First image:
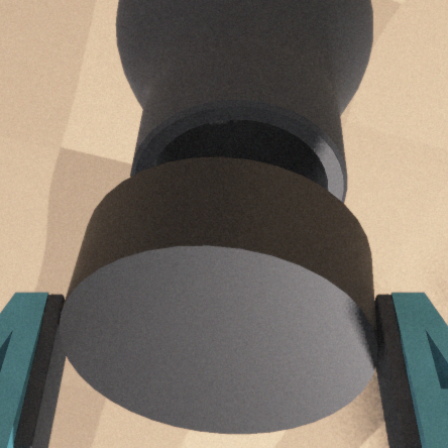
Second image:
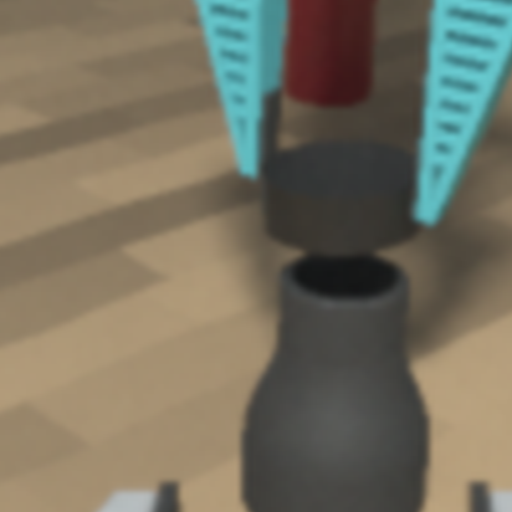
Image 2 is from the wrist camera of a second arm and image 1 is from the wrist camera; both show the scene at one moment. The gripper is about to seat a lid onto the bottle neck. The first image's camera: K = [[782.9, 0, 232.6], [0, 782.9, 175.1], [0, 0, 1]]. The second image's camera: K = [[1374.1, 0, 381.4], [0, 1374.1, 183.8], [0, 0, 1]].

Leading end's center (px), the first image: (227, 262)
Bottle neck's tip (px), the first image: (238, 190)
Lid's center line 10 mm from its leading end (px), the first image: (220, 321)
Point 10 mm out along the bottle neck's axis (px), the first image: (236, 238)
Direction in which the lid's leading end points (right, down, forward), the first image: [0.08, -0.68, 0.73]
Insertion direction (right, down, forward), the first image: [0.03, -0.66, 0.75]
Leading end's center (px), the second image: (342, 222)
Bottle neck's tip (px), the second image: (345, 275)
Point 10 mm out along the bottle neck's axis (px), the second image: (346, 239)
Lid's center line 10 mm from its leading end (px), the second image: (342, 185)
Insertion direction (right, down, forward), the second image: [-0.06, 0.93, 0.37]
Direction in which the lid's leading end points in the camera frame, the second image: [0.00, 0.93, 0.37]
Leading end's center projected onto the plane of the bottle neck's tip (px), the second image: (340, 275)
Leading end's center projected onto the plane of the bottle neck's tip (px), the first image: (230, 192)

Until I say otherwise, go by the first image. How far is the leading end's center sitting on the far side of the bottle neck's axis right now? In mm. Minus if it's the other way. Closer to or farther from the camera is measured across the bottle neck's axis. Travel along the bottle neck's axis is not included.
0.4

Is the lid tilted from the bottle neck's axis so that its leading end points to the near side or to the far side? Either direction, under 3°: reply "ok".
ok

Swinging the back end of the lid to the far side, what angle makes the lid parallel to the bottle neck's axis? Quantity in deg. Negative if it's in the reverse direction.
-1

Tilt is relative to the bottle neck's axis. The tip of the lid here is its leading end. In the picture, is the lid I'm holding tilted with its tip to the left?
No
